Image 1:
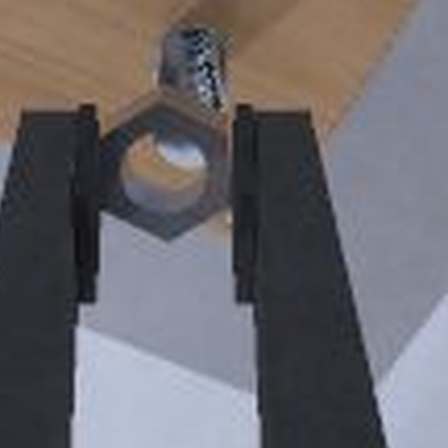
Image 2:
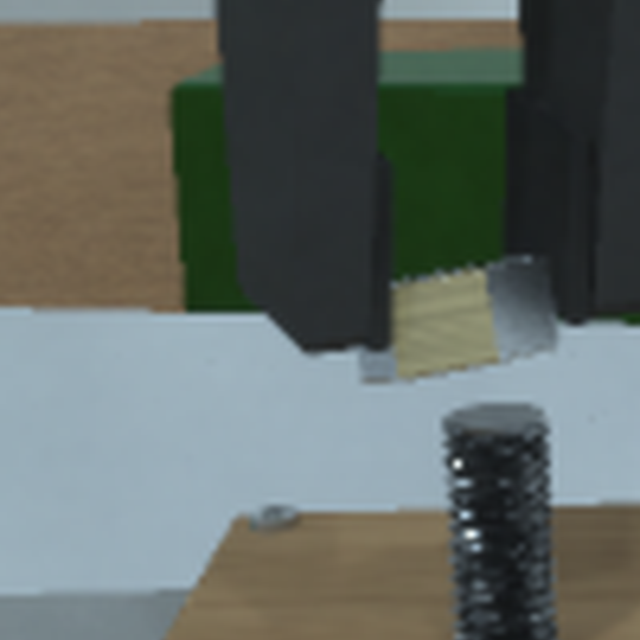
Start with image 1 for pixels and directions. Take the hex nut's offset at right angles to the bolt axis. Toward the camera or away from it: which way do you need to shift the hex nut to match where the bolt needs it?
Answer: Away
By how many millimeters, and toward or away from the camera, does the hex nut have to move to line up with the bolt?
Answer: 1 mm away from the camera.
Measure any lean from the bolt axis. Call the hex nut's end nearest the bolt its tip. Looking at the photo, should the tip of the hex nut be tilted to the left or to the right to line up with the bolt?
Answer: To the left.
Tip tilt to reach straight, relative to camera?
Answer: 13° toward the camera.
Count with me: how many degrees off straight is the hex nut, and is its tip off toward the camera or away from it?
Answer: 13 degrees, away from the camera.
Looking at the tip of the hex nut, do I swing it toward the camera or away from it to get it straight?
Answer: Toward
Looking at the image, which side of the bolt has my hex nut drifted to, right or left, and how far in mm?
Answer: Left, 3 mm
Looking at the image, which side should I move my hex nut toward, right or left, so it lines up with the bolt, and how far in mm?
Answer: Right, 3 mm
